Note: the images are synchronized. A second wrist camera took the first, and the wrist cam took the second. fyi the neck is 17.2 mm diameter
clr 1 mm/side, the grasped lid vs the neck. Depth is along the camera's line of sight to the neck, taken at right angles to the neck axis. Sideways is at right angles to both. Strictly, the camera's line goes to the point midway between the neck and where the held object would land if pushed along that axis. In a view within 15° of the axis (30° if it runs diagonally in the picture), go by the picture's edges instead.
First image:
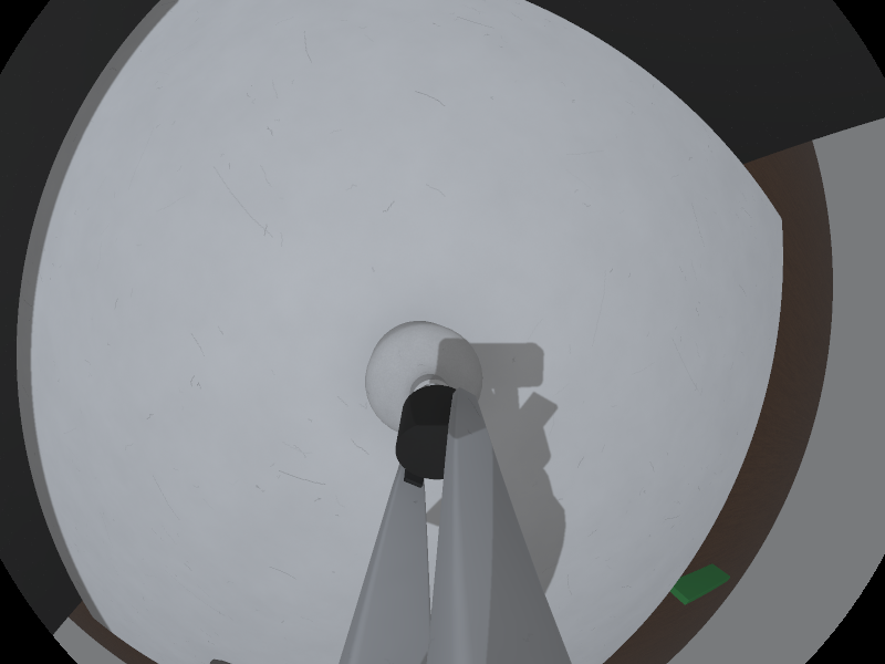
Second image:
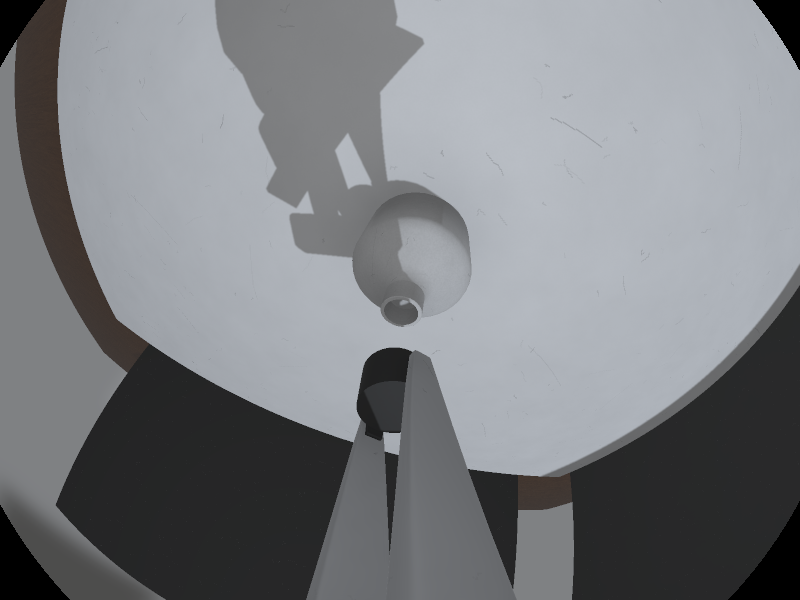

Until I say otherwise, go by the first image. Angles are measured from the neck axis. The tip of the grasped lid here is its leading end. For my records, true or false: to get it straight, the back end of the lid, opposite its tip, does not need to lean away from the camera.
True
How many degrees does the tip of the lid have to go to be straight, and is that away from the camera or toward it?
14°, away from the camera
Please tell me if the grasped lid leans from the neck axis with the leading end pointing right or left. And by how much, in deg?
right, 15 degrees
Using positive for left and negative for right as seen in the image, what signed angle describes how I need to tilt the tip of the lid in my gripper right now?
15°
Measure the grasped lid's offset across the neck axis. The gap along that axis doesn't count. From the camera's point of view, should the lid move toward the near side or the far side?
Toward the far side.
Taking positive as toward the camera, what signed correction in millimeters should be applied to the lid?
-4.2 mm
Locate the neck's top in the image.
[432, 400]
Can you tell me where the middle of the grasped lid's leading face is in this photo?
[437, 413]
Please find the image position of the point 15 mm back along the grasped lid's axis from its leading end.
[436, 446]
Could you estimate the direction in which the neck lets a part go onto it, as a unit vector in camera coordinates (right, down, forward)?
[-0.16, -0.03, 0.99]
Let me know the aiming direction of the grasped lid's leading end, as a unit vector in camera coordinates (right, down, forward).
[0.00, -0.34, 0.94]
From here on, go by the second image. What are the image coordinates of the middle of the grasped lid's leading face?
[394, 373]
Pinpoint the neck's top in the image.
[401, 312]
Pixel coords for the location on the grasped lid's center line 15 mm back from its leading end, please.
[393, 402]
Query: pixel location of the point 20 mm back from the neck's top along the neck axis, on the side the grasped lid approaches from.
[392, 350]
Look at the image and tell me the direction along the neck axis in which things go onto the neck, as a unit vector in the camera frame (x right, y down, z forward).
[0.16, -0.61, 0.78]
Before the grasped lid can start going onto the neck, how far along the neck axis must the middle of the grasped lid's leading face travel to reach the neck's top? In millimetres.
27.2 mm
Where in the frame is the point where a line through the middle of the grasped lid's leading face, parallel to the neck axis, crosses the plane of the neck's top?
[406, 319]
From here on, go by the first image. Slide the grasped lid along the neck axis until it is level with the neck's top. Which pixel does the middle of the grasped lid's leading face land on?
[427, 391]
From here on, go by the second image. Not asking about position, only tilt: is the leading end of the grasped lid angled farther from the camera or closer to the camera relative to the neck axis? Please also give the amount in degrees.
farther, 19 degrees
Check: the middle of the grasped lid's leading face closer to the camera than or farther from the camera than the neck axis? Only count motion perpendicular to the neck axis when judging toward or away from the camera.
farther
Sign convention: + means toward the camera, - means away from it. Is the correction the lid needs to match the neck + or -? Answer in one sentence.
The correction is +.
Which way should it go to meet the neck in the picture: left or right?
Left
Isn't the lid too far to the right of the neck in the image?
Yes
